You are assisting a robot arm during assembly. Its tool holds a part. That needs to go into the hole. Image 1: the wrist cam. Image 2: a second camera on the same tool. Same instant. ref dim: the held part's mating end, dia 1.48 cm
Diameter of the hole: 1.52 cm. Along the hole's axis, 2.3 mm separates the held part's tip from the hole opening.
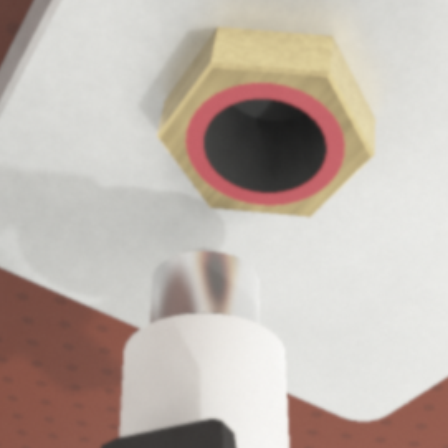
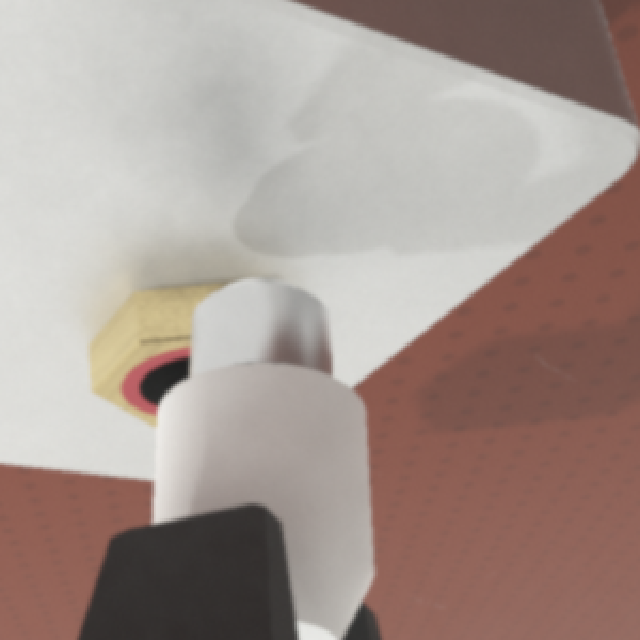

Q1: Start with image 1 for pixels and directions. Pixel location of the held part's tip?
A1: [204, 270]

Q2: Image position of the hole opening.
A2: [264, 148]

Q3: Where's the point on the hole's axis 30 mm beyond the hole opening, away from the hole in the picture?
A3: [240, 345]

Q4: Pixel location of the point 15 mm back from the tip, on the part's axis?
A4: [204, 363]

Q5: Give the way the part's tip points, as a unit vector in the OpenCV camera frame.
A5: [0.00, -0.87, 0.50]

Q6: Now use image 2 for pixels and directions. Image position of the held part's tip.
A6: [261, 307]

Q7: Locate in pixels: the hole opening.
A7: [200, 383]

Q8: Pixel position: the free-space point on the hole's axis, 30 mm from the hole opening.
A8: [226, 618]

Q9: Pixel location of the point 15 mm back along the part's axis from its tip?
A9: [261, 428]

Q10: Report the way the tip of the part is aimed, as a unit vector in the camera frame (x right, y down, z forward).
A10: [0.00, -0.87, 0.50]

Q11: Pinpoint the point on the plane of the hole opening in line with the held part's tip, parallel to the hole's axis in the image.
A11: [258, 288]

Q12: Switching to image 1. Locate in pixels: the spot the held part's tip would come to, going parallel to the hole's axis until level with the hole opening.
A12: [206, 257]

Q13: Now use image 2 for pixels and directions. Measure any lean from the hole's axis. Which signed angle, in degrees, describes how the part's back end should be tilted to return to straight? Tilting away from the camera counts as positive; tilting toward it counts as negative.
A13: +5.5°

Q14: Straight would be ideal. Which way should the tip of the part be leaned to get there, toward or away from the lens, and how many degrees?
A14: Toward the lens, 5.5°

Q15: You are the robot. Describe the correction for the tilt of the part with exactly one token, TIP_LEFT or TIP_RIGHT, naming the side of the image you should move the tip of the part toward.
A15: TIP_LEFT

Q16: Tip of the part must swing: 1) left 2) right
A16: 1

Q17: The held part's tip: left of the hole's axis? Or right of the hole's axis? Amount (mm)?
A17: 8.0 mm right

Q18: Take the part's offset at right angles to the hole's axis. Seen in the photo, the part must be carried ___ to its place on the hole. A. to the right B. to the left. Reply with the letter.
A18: B

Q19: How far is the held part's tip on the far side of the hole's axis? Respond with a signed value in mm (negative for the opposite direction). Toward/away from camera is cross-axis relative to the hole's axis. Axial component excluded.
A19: -20.6

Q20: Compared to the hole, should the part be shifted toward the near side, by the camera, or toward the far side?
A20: Toward the far side, 20.6 mm.
